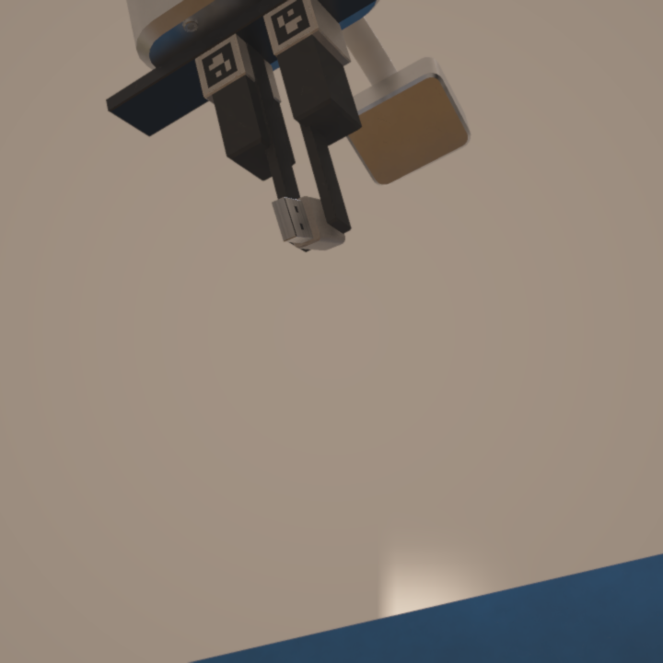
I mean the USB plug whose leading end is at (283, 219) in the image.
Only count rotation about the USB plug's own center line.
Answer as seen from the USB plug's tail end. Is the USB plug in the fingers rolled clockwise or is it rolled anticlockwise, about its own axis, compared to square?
Anticlockwise
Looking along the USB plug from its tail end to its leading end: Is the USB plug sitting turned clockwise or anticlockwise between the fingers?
Anticlockwise
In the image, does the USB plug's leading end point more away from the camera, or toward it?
Toward
